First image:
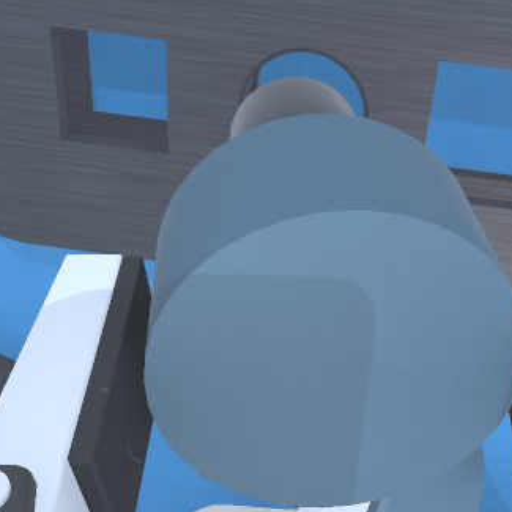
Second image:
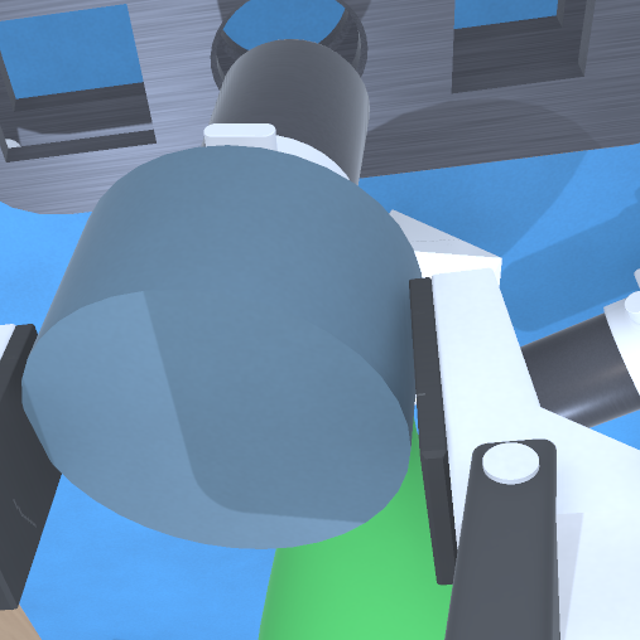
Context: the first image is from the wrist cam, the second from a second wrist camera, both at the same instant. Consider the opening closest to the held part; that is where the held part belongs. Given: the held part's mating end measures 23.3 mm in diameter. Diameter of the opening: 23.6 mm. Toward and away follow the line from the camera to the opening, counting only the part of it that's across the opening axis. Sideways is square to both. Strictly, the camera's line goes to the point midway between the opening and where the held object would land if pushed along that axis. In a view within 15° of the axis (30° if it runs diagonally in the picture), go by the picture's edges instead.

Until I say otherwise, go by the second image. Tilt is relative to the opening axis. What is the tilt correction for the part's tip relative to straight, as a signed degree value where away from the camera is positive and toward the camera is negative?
-4°
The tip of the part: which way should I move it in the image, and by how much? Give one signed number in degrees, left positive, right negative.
12°
